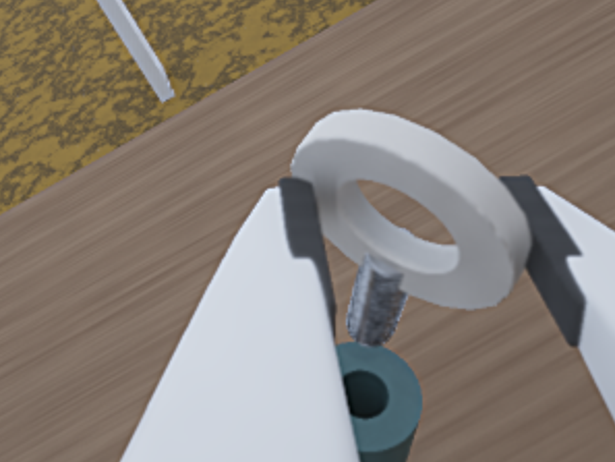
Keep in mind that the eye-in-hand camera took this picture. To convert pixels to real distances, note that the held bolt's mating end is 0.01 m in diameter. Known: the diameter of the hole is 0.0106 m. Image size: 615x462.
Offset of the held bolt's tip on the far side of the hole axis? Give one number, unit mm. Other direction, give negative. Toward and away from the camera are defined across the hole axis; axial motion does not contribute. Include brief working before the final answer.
Tip at (370, 324), hole at (362, 394)
Gap along the axis ≈ 9.6 mm
Pushed straight in, it lands at (365, 349)
Its miss has a component of 44.0 px further from the camera
Scale that way ≈ 4.38 px/mm
Offset = 44.0 / 4.38 = 10.0 mm
So: +10.0

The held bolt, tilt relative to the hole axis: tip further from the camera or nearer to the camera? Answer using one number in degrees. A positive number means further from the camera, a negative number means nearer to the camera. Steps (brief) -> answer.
Tip at (370, 324)
50 mm back along its center line: (407, 203)
If it were straight, that would be at (402, 158)
The difference has a component of 39.9 px nearer to the camera
At about 4.75 px/mm, that's 39.9 / 4.75 = 8.4 mm
Its rear end leans asin(8.4 / 50) = 10° that way, so its tip points further from the camera
So: +10

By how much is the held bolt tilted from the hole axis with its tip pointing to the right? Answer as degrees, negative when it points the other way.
-2

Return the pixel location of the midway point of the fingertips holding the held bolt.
(403, 195)

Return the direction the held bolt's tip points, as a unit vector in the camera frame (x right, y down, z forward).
[0.00, 0.56, 0.83]

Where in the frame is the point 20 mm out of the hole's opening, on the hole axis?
(373, 341)

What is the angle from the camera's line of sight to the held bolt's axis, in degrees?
23°

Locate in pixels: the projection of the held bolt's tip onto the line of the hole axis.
(367, 370)
